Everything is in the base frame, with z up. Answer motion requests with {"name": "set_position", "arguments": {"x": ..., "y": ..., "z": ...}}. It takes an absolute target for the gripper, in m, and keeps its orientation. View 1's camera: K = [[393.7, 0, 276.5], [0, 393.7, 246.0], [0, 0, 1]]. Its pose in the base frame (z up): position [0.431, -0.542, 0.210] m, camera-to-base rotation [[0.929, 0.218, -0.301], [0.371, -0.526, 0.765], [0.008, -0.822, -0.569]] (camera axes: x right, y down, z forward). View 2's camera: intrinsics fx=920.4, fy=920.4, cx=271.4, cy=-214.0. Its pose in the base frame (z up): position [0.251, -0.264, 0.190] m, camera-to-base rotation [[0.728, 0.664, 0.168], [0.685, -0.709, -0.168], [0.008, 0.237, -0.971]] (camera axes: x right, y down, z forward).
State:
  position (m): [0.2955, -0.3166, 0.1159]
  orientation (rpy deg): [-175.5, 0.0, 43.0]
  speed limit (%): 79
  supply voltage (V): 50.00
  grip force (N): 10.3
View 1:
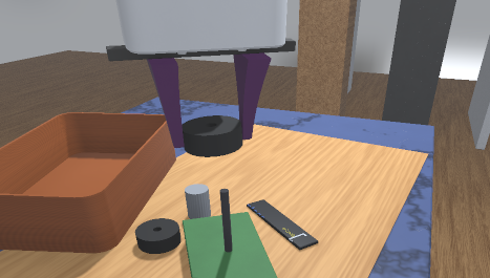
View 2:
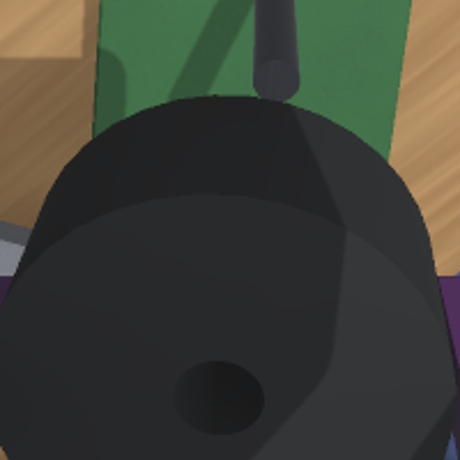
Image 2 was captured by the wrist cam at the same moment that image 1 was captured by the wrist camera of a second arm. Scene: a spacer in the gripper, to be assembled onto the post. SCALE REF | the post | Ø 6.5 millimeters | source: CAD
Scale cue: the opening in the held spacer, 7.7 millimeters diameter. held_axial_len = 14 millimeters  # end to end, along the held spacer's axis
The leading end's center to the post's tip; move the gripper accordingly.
{"name": "set_position", "arguments": {"x": 0.2991, "y": -0.3134, "z": 0.0813}}
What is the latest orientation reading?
[-175.5, 0.0, 43.0]
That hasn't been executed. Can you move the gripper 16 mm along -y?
{"name": "set_position", "arguments": {"x": 0.2955, "y": -0.3326, "z": 0.1159}}
